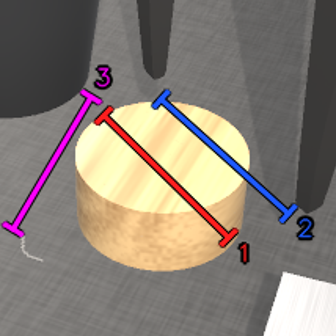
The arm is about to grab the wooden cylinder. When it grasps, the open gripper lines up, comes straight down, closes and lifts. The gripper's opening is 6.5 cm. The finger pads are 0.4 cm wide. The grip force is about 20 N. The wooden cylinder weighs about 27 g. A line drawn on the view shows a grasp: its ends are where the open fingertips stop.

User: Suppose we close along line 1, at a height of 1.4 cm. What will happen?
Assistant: It's held firmly, and lifts cleanly.
